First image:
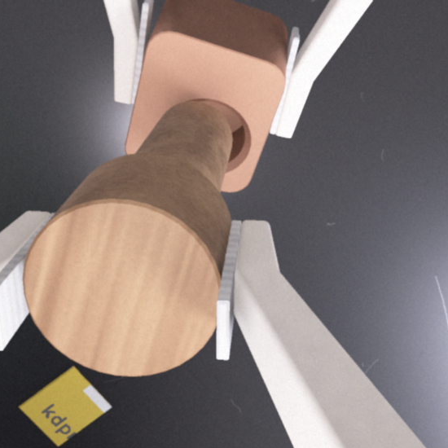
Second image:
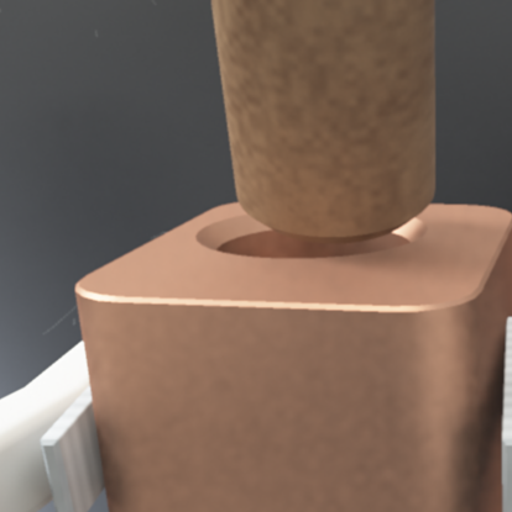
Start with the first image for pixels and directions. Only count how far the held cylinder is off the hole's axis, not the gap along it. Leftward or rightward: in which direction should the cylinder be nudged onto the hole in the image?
Rightward

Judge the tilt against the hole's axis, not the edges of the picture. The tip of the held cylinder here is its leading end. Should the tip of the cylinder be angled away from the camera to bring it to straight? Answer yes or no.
no

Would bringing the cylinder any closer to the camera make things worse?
Yes

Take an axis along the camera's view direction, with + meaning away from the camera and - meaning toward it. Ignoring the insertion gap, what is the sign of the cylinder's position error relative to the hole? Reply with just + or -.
-

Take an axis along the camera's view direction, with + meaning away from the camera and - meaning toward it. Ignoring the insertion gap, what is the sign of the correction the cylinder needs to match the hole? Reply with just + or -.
+
